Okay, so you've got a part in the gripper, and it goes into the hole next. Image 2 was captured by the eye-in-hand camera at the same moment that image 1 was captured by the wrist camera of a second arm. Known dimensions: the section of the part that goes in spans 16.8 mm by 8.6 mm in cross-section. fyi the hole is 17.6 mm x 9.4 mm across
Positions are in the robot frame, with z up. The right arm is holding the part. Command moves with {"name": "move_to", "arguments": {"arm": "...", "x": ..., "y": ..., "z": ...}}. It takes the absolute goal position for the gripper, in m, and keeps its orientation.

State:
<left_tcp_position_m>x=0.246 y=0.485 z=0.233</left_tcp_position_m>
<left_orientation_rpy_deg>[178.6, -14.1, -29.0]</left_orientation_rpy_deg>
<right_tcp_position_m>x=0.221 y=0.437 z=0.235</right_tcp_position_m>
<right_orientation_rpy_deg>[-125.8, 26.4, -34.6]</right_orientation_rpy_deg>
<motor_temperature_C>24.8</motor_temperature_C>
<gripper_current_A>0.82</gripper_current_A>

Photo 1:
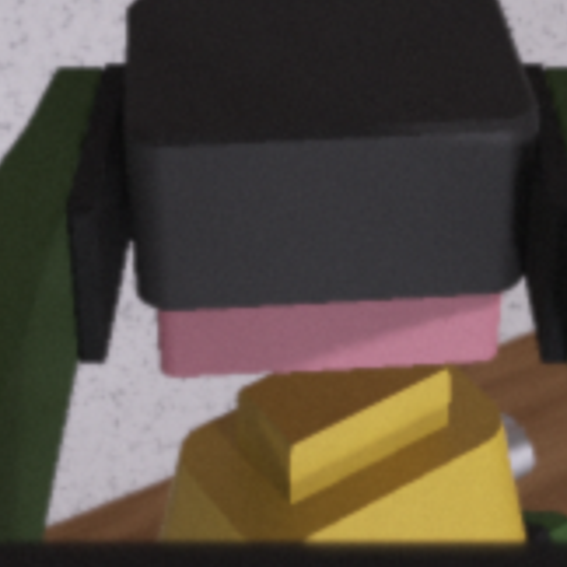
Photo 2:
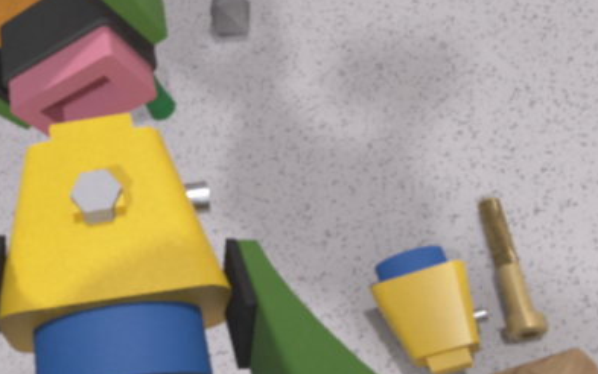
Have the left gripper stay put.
{"name": "move_to", "arguments": {"arm": "left", "x": 0.246, "y": 0.485, "z": 0.233}}
